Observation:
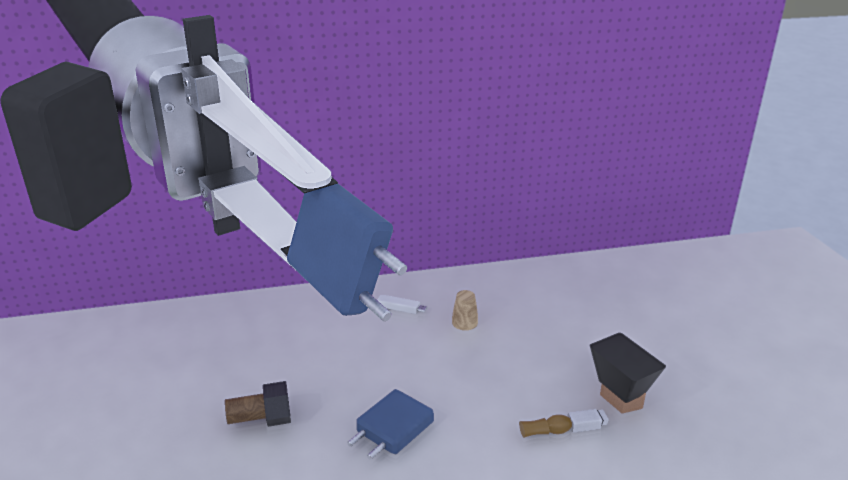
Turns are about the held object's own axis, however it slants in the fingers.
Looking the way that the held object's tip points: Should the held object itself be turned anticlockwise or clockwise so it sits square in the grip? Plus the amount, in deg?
20° clockwise
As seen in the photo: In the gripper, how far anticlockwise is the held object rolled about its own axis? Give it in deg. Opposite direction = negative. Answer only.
-20
